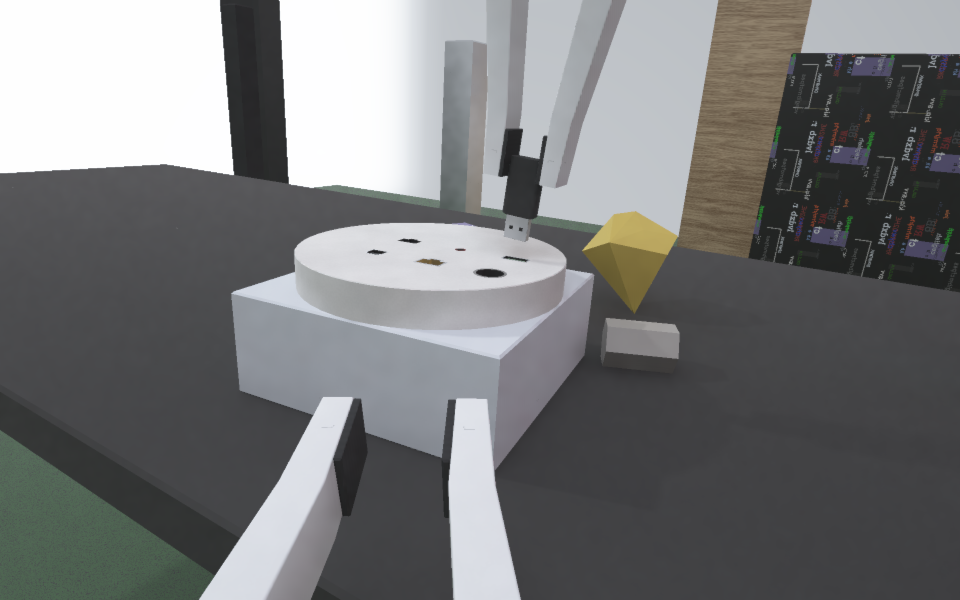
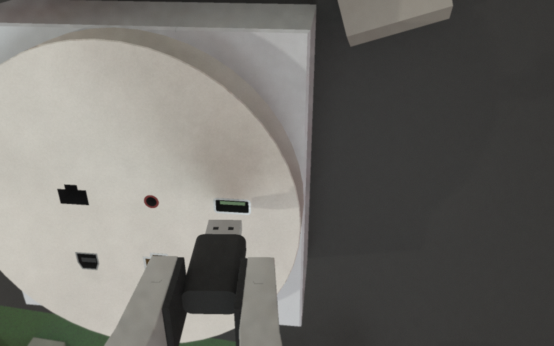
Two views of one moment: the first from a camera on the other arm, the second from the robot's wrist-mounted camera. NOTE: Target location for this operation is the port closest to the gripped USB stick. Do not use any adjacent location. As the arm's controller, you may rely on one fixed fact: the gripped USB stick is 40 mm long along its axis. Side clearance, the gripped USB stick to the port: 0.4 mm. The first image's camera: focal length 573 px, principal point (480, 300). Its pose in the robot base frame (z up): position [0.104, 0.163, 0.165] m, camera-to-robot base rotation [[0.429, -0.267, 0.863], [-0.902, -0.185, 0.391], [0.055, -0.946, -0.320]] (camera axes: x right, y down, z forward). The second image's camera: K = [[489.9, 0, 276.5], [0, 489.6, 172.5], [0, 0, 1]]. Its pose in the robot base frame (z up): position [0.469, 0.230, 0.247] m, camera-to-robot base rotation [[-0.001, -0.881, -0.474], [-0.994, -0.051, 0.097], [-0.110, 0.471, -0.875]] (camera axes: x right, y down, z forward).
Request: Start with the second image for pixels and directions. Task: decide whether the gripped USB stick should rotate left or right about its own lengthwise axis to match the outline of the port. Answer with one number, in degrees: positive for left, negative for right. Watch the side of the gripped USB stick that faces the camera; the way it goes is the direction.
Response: 0

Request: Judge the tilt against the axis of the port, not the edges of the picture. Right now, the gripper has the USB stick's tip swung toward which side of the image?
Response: Left

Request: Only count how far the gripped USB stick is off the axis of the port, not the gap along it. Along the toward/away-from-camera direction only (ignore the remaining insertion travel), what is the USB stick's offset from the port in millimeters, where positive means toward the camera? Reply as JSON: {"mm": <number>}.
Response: {"mm": -1}

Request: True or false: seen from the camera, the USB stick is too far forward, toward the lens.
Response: False
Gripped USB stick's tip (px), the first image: (515, 238)
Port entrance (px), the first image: (515, 259)
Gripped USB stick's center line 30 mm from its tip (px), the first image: (525, 178)
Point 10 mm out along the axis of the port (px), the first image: (517, 239)
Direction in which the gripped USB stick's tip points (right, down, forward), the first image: [-0.13, 0.92, 0.36]
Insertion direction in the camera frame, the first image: [-0.05, 0.95, 0.32]
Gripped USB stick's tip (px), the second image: (225, 224)
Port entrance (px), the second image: (232, 206)
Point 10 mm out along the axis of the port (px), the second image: (226, 221)
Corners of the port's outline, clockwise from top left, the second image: (215, 199), (248, 201), (248, 213), (216, 211)
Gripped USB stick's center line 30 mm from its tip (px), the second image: (214, 279)
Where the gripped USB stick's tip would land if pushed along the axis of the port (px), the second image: (231, 208)
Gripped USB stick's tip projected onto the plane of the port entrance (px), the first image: (514, 259)
